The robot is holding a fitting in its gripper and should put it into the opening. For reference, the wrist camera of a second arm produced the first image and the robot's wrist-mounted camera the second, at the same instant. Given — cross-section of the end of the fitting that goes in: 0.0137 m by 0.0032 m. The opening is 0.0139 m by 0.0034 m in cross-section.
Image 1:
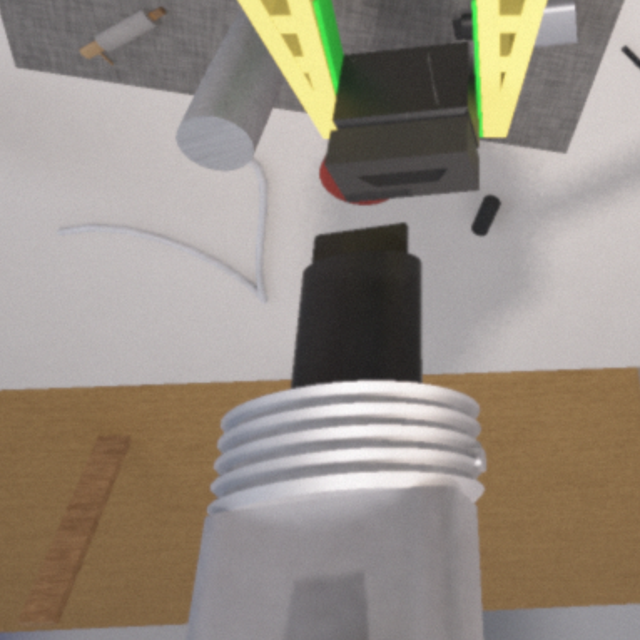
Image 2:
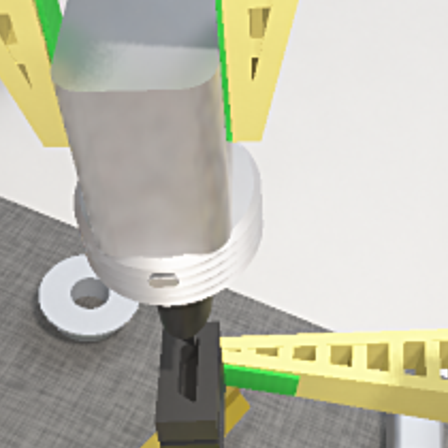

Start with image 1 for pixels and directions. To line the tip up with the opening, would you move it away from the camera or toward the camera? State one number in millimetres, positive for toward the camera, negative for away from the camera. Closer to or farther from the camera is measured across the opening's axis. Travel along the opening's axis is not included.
1.1
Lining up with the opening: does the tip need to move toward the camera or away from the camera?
Toward
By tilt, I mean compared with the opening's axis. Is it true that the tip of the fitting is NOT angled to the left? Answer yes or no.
no
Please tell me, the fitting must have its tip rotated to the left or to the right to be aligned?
To the right.
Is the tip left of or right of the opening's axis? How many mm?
Left, 5.1 mm
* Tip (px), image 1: [364, 233]
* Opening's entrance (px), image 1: [404, 178]
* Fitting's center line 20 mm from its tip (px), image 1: [357, 371]
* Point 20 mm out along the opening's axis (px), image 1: [394, 302]
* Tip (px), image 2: [188, 316]
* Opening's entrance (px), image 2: [188, 369]
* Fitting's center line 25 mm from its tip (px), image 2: [174, 230]
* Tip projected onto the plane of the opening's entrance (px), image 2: [192, 345]
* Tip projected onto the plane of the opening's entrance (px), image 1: [370, 179]
